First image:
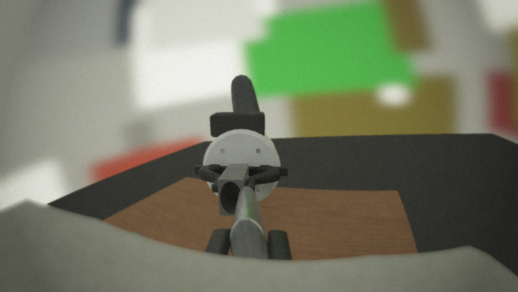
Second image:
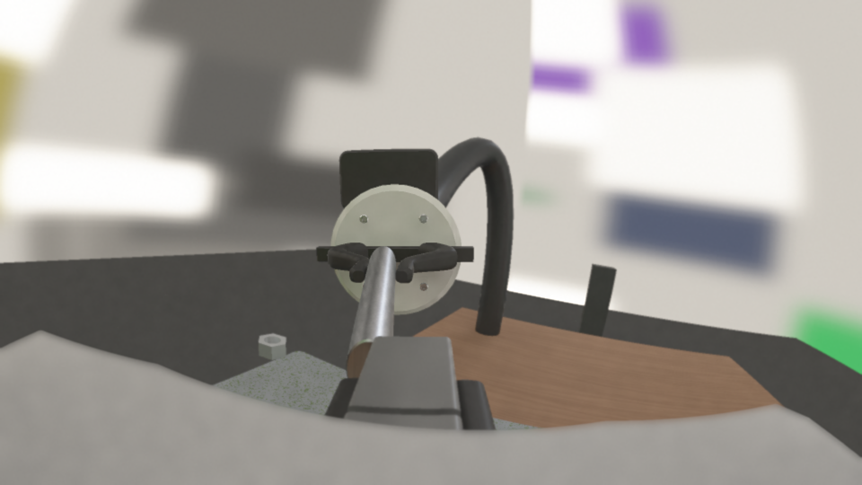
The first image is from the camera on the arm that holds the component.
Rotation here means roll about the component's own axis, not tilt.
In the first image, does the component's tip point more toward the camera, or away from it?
Away

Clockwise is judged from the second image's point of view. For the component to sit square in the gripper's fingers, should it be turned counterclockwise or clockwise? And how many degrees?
9 degrees counterclockwise

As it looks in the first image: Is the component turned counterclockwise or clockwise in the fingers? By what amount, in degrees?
9 degrees counterclockwise

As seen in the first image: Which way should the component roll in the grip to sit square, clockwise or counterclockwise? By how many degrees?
9 degrees clockwise

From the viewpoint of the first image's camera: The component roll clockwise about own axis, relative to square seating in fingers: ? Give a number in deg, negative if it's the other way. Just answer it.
-9
